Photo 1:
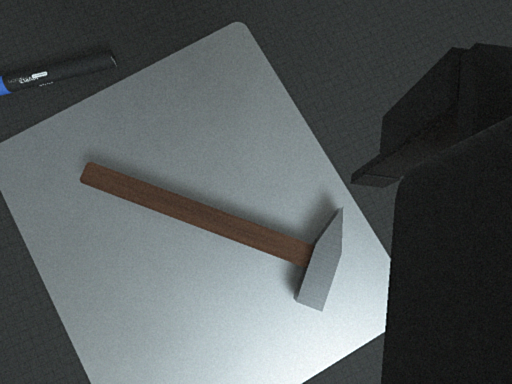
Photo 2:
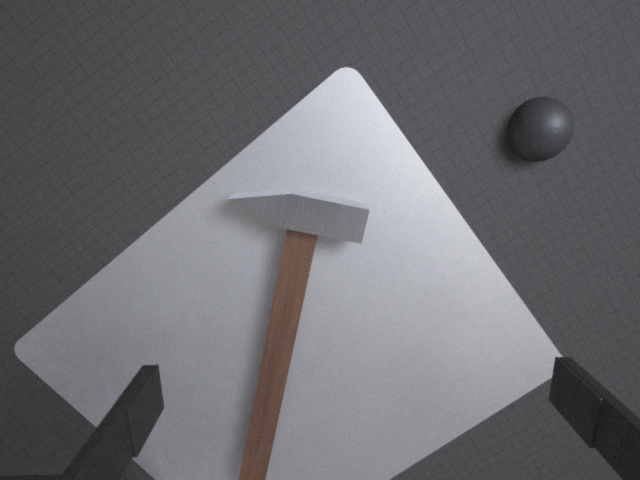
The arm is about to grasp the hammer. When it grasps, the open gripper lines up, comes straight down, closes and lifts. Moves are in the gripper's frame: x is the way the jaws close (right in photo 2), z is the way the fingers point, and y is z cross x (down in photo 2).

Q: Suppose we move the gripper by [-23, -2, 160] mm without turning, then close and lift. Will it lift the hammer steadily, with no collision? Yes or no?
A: Yes

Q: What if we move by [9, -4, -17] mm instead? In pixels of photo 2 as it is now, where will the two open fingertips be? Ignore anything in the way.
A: [173, 414] and [633, 405]

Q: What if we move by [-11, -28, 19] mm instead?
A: [138, 268] and [493, 261]

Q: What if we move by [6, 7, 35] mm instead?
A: [216, 342] and [510, 336]
